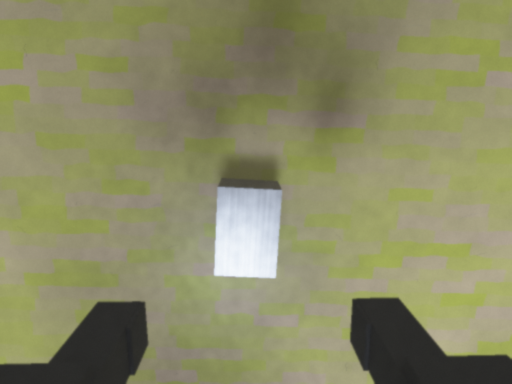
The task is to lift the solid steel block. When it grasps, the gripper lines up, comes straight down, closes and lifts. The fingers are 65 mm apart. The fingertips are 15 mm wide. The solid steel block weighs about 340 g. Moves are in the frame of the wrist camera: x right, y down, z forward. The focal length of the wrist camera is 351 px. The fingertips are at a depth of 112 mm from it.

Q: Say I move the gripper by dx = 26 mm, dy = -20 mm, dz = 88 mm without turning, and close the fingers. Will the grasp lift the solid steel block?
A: No.
